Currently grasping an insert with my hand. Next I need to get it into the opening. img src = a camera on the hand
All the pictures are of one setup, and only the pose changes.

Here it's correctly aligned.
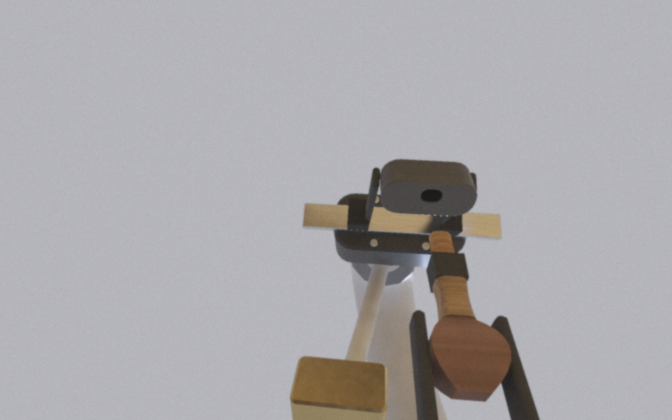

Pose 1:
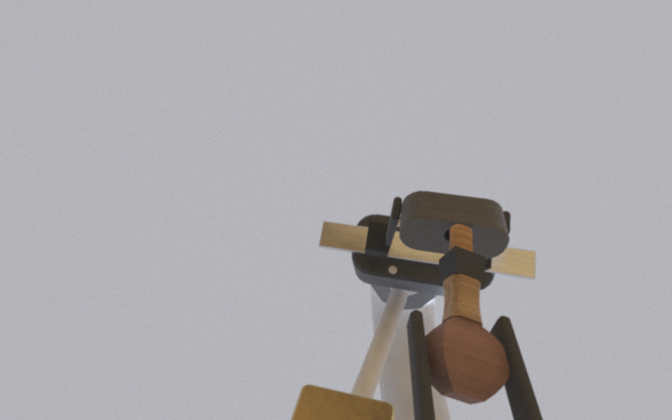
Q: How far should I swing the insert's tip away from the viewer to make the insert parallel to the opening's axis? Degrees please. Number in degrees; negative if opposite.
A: 7
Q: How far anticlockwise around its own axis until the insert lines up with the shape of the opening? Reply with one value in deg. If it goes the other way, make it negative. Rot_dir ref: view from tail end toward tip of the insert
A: 19
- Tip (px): [460, 229]
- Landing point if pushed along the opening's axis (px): [460, 225]
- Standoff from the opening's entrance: 2 mm
